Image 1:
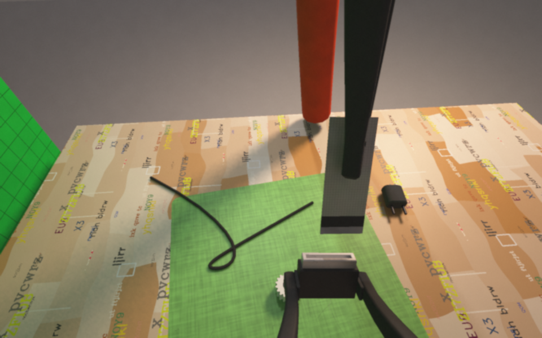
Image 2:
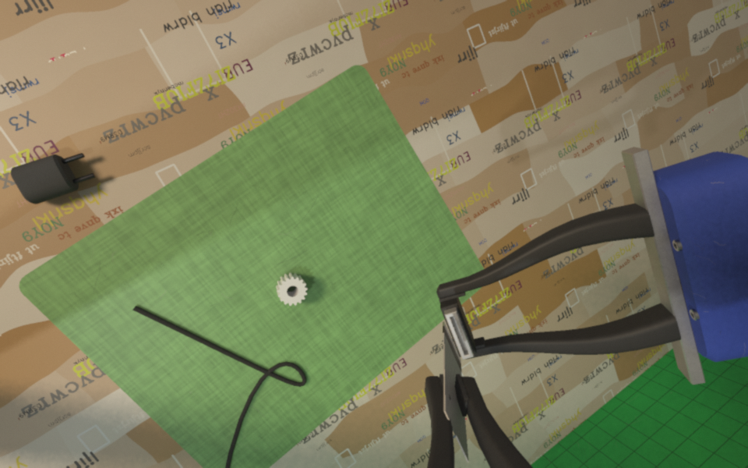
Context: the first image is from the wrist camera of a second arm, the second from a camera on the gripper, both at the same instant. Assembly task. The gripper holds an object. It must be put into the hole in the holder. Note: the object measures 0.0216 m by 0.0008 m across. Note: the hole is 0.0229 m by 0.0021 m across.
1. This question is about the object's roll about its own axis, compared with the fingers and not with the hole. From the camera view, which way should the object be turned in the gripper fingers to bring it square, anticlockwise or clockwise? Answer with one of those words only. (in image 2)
clockwise
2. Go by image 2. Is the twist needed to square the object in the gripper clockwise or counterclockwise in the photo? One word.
clockwise
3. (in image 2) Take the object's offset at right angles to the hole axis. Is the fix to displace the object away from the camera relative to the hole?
Yes
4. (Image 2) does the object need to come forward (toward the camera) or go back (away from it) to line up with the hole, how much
back, 4.9 mm
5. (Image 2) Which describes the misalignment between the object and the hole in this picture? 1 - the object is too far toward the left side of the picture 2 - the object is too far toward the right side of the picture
1
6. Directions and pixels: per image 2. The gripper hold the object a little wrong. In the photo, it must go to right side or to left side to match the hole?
Right side
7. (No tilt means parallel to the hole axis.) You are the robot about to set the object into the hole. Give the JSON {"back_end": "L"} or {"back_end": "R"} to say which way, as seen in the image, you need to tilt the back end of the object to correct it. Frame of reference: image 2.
{"back_end": "R"}
